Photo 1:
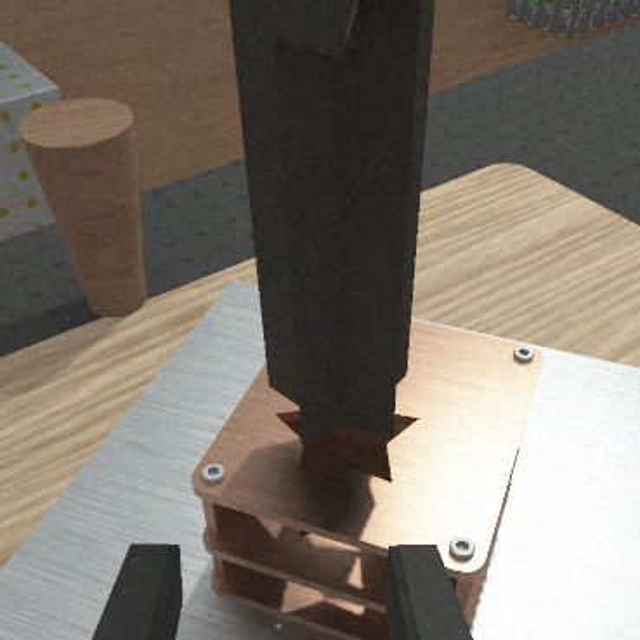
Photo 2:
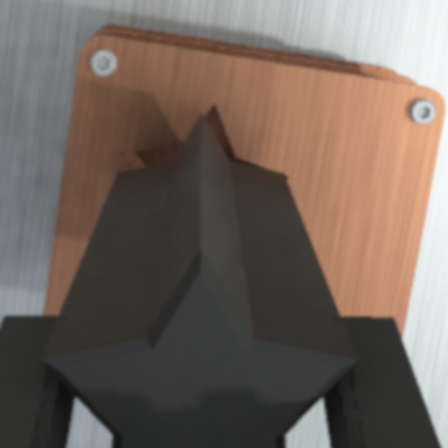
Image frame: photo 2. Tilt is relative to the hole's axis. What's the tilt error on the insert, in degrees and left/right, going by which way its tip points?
2.2° right
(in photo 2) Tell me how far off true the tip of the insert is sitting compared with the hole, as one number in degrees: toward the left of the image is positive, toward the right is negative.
-2.2°
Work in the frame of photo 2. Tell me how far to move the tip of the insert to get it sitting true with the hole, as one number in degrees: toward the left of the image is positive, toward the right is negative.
2.2°
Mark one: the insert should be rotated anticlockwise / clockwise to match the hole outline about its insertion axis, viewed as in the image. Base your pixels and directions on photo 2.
clockwise
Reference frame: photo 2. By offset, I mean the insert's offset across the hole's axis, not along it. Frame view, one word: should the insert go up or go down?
down
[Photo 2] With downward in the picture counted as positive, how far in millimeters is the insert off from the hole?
-1.4 mm
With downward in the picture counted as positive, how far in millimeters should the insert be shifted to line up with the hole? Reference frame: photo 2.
+1.4 mm
